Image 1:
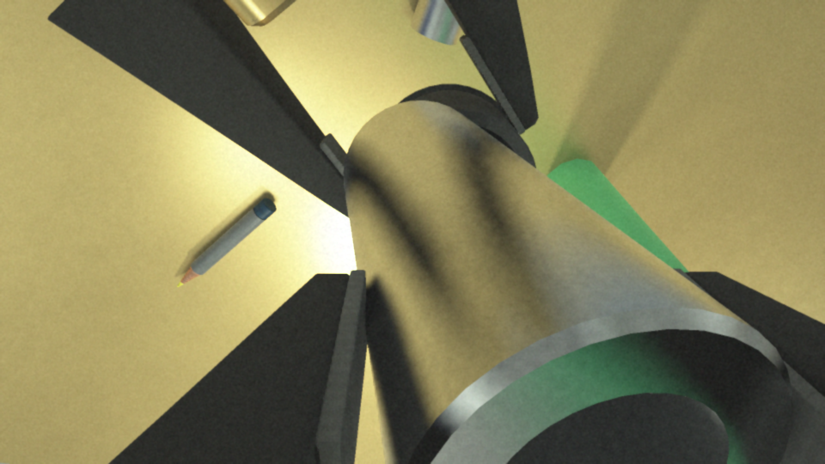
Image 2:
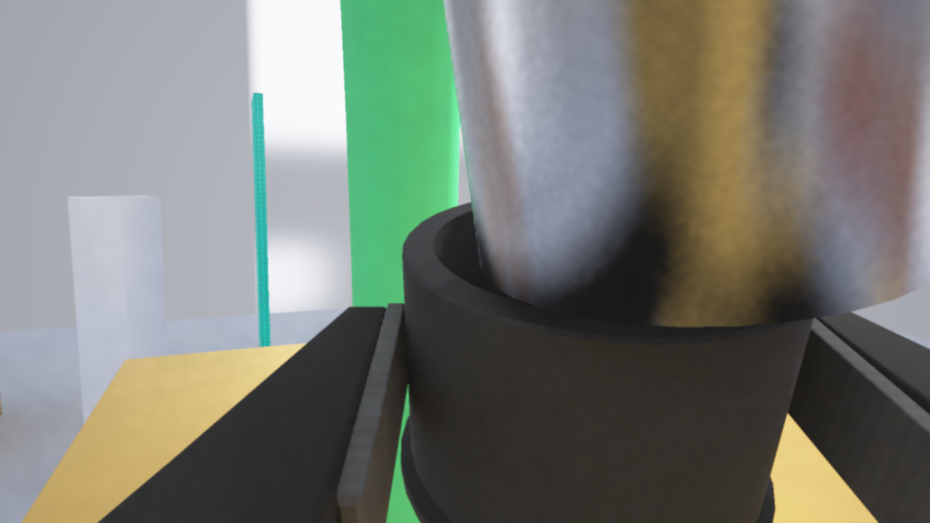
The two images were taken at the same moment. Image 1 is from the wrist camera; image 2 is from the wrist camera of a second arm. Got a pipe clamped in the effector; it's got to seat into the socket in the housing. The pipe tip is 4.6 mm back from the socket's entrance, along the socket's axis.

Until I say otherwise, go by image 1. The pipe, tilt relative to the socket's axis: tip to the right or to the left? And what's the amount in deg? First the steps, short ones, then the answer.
Tip at (417, 175)
50 mm back along its center line: (470, 264)
If it were straight, that would be at (425, 271)
The difference has a component of 46.0 px to the right
At about 5.74 px/mm, that's 46.0 / 5.74 = 8.0 mm
Its tail end leans asin(8.0 / 50) = 9° that way, so its tip points to the left
Answer: Left, 9°

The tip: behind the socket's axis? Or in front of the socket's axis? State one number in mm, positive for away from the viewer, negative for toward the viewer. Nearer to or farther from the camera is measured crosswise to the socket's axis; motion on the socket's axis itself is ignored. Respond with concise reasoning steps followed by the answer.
Image 1: tip at (417, 175), socket at (455, 192)
Image 2: tip at (679, 238), socket at (595, 241)
Let g be the gap along the axis, d the offset away from image 1's camera, and s the offset to the right in image 1
s ≈ -9.5 mm
In image 1 it looks -7.2 mm out along the axis: 0.38 g + 0.92 d + 0.08 s = -7.2
In image 2 it looks 0.9 mm out along the axis: 0.94 g + 0.33 d + 0.05 s = 0.9
Solving: g = 4.6 mm, d = -8.9 mm
Answer: -8.9
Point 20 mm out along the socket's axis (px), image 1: (463, 222)
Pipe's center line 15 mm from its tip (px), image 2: (676, 78)
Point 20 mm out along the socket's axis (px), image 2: (612, 66)
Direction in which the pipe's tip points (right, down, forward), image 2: [0.14, 0.94, 0.30]
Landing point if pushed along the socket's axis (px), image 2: (672, 281)
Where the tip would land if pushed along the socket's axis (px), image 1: (416, 169)
